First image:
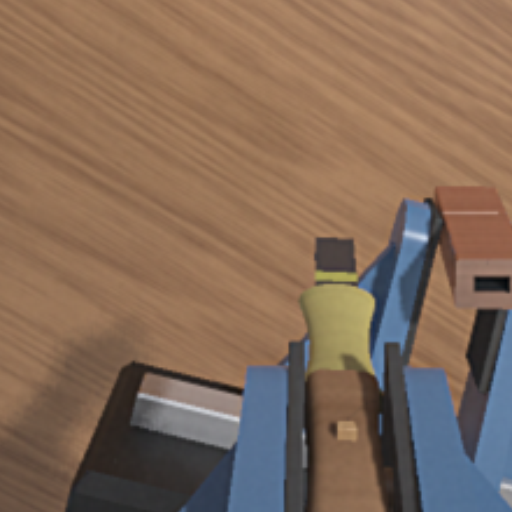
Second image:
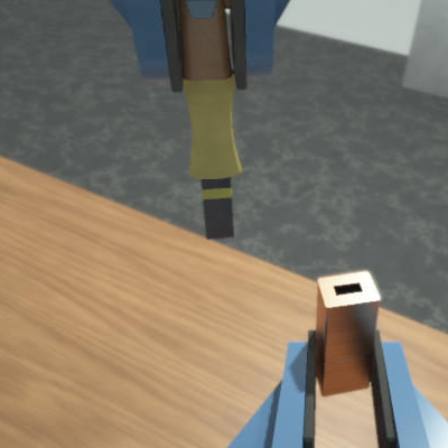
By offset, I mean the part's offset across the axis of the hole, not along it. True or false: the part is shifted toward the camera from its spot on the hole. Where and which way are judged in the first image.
True
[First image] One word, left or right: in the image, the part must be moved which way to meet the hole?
right
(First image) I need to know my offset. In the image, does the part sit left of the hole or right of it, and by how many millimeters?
Left of it, 22.3 mm
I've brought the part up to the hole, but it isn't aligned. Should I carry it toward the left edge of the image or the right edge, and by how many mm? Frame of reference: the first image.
The right edge, 22.3 mm
